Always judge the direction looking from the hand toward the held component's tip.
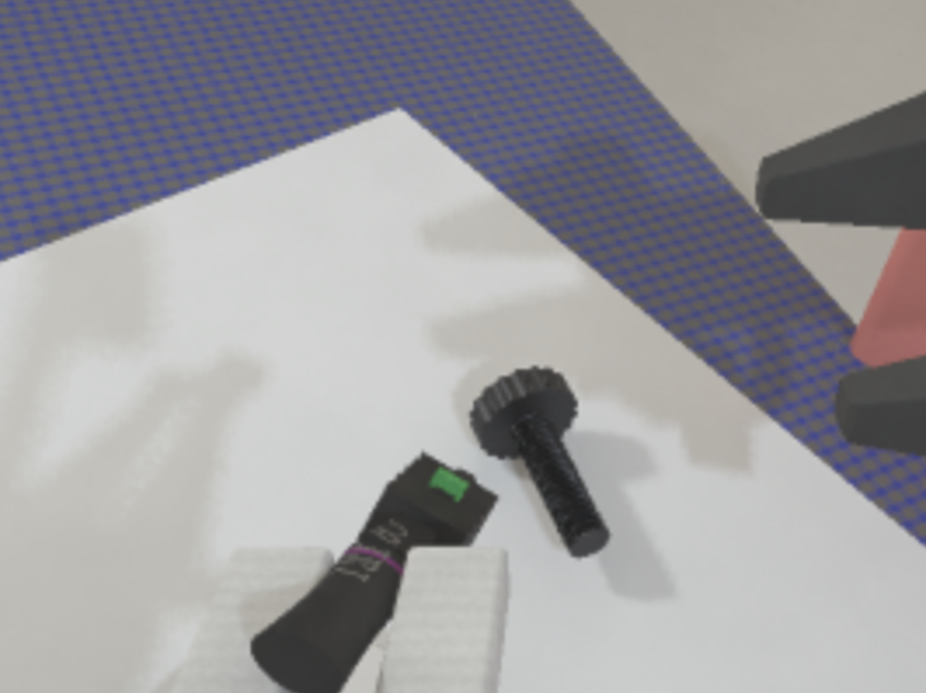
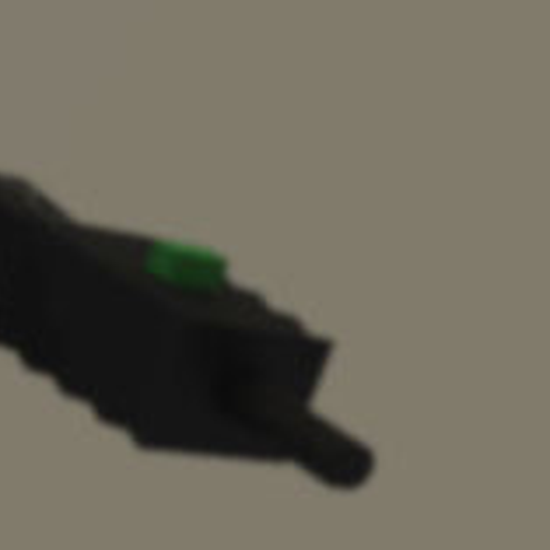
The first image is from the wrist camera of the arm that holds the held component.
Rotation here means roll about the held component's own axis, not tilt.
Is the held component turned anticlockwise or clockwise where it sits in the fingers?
clockwise

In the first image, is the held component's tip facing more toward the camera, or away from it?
away
